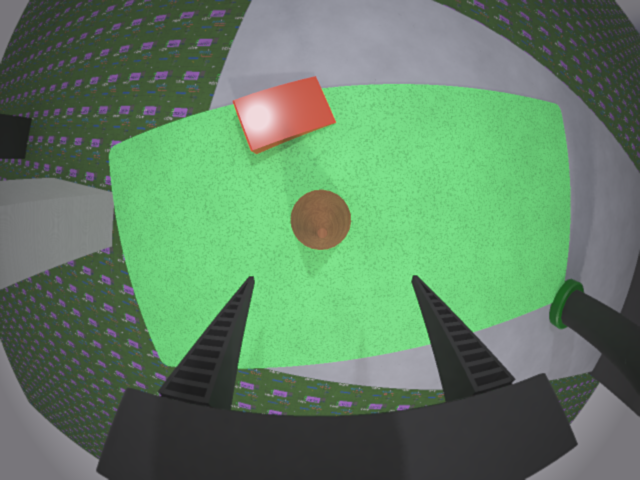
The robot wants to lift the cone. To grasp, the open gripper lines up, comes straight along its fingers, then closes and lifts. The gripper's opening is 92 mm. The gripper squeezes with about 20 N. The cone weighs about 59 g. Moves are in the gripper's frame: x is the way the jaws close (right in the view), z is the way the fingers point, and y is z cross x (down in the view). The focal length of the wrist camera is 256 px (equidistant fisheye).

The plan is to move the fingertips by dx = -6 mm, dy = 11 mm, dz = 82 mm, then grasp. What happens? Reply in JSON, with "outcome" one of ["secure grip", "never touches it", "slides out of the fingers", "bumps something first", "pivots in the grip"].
{"outcome": "secure grip"}

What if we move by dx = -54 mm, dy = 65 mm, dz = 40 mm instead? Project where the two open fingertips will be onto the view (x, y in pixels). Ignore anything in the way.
[216, 304] and [319, 308]

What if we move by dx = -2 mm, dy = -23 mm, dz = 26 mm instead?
[254, 221] and [402, 222]

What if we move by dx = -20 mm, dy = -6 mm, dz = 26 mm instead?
[231, 245] and [372, 245]

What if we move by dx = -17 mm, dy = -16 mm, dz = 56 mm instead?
[245, 212] and [371, 212]
